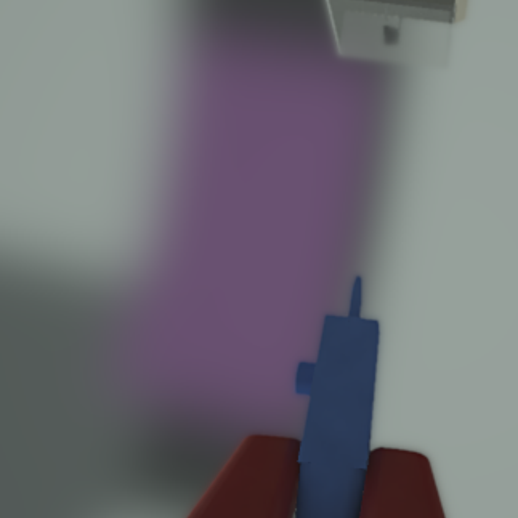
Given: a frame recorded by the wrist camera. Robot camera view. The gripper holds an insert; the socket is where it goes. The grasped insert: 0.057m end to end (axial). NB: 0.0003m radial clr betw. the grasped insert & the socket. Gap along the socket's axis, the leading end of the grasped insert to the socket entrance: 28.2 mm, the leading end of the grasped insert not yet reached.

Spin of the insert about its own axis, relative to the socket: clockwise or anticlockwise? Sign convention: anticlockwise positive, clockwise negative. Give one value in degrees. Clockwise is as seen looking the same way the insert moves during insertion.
0
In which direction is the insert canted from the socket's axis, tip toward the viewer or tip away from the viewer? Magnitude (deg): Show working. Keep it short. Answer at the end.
If it were straight, the insert would be seen about 84° from end-on
It's seen about 74° from end-on
Its tail end leans 84 - 74 = 10° toward the viewer, so its tip points away from the viewer
Final answer: 10 degrees away
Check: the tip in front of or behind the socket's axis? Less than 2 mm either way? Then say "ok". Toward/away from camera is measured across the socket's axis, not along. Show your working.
Tip at (359, 278), socket at (391, 36)
Gap along the axis ≈ 28.2 mm
Pushed straight in, it lands at (391, 35)
Its miss has a component of 0.2 px toward the viewer
Scale that way ≈ 3.42 px/mm
Offset = 0.2 / 3.42 = 0.1 mm
Final answer: ok
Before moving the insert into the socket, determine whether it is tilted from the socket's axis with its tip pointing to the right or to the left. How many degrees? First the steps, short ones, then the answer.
Tip at (359, 278)
20 mm back along its center line: (335, 461)
If it were straight, that would be at (335, 461)
The difference has a component of 0.0 px to the right
At about 9.48 px/mm, that's 0.0 / 9.48 = 0.0 mm
Its tail end leans asin(0.0 / 20) = 0° that way
Final answer: 0 degrees
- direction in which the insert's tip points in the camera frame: [0.10, -0.95, 0.29]
